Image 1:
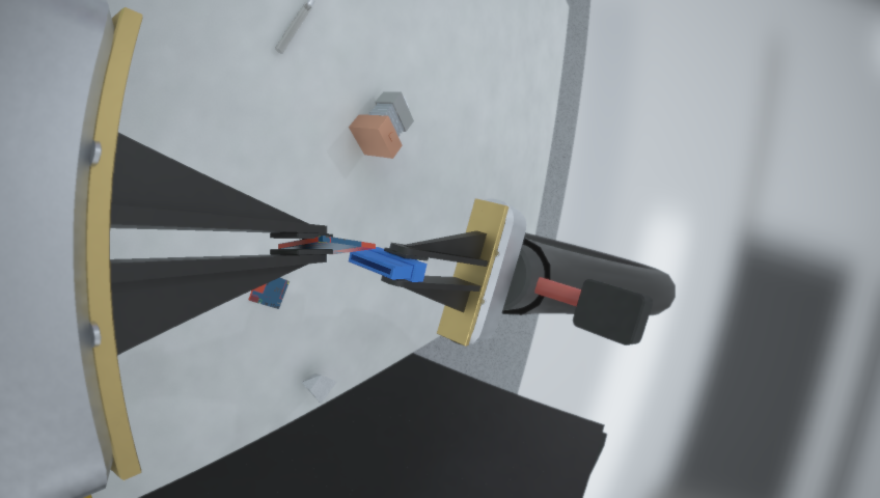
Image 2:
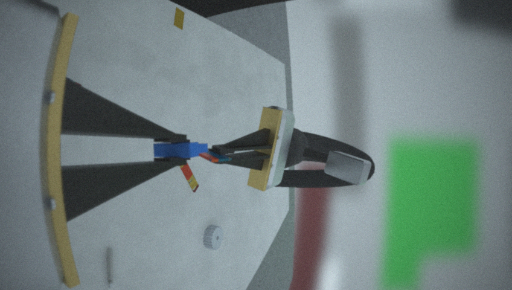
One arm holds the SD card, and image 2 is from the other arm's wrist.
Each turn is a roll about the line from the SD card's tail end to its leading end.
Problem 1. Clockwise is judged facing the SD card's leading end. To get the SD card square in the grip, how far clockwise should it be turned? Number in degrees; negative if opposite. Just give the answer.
-7

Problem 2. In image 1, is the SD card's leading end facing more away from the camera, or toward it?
away

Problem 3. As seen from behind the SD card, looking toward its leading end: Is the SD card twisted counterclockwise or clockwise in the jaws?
counterclockwise

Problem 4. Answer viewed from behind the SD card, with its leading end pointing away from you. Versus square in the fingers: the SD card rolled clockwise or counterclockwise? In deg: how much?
7° counterclockwise

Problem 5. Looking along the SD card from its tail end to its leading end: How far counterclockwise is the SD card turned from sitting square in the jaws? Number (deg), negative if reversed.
7
